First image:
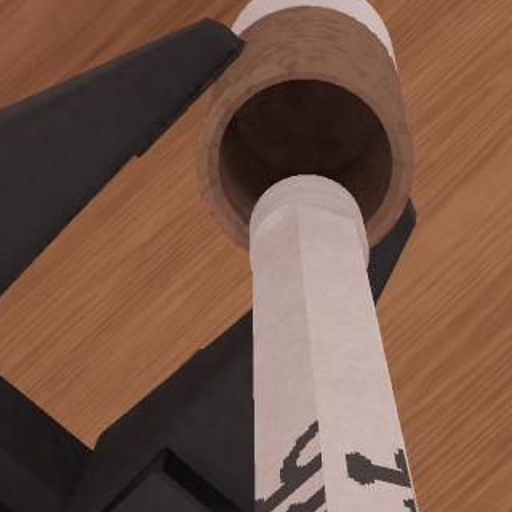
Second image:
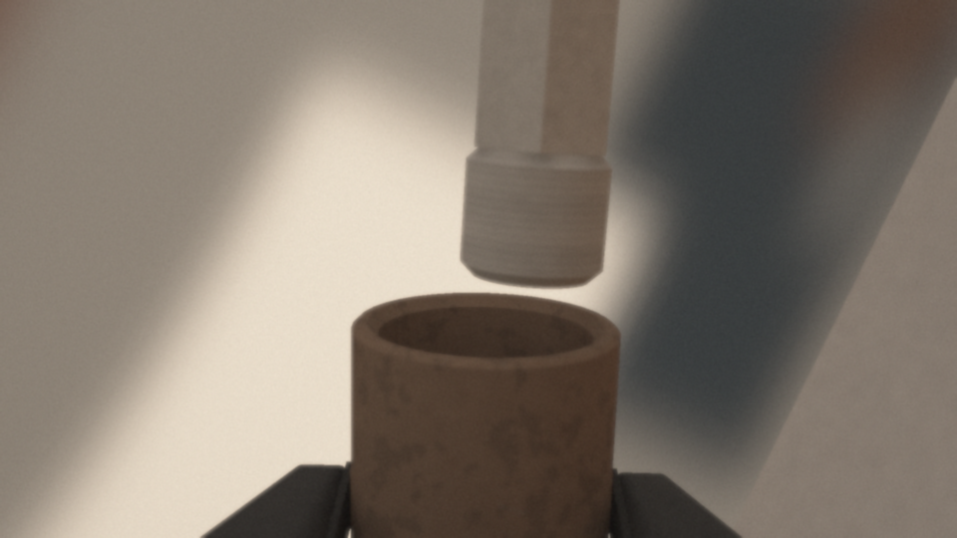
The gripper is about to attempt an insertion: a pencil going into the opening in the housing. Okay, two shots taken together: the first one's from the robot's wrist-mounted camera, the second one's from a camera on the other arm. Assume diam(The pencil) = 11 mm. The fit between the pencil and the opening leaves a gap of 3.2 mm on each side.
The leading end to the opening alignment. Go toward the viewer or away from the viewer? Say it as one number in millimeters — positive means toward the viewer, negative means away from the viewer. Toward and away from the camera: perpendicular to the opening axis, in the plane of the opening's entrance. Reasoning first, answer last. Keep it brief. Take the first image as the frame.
The first image: leading end at (306, 225), opening at (305, 167)
The second image: leading end at (530, 276), opening at (486, 322)
Let g be the gap along the axis, d the offset away from the first image's camera, and s the offset to the right in the first image
s ≈ 0.3 mm
In the first image it looks 5.7 mm out along the axis: 0.28 g + 0.96 d = 5.7
In the second image it looks 3.6 mm out along the axis: 0.96 g - 0.2 d + 0.18 s = 3.6
Solving: g = 4.6 mm, d = 4.6 mm
So: 4.6
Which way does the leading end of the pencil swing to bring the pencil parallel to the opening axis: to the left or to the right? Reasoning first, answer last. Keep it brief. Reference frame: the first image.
Leading end at (306, 225)
50 mm back along its center line: (334, 462)
If it were straight, that would be at (298, 462)
The difference has a component of 35.6 px to the right
At about 15.03 px/mm, that's 35.6 / 15.03 = 2.4 mm
Its rear end leans asin(2.4 / 50) = 3° that way, so its leading end points to the left
So: Right
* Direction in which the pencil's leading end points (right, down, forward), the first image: [-0.06, -0.34, 0.94]
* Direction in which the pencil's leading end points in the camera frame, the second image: [-0.06, 0.98, 0.17]
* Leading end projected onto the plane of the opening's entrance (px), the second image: (527, 334)
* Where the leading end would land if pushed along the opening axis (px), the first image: (306, 211)
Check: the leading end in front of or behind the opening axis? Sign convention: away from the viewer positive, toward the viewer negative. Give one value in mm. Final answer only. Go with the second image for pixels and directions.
-3.2
